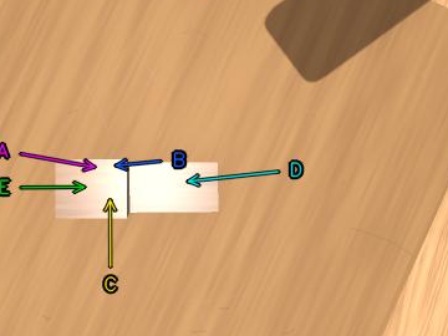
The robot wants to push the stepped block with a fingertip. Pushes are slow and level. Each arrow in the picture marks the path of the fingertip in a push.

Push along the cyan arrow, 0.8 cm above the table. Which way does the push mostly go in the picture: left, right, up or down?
left

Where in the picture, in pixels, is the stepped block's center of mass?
[115, 187]

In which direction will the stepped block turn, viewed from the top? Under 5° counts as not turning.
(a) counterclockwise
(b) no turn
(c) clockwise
b
